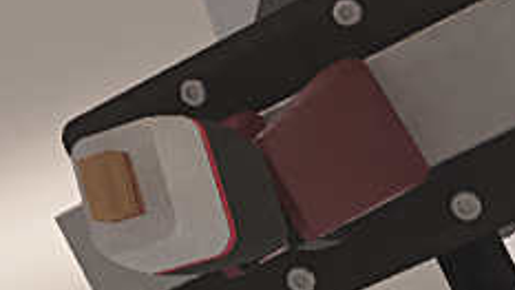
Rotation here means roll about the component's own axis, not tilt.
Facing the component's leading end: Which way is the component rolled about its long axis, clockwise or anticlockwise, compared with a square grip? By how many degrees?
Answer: 8.3° clockwise
